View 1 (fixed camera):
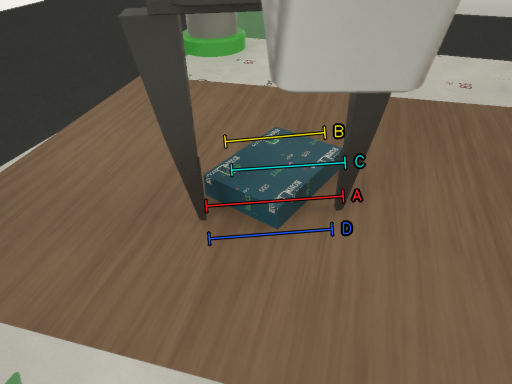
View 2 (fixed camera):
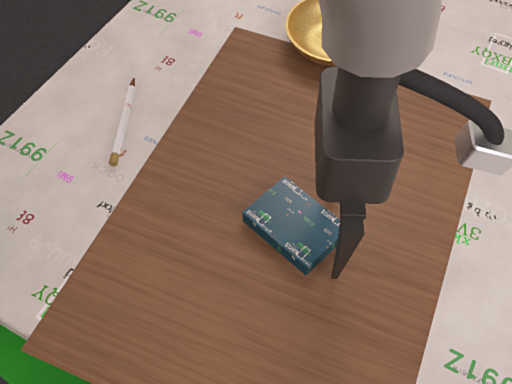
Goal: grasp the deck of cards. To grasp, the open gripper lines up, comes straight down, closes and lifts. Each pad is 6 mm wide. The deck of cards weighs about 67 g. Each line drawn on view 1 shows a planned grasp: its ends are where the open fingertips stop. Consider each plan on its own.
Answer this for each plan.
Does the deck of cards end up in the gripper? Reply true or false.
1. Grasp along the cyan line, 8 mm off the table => false
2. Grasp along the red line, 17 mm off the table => false
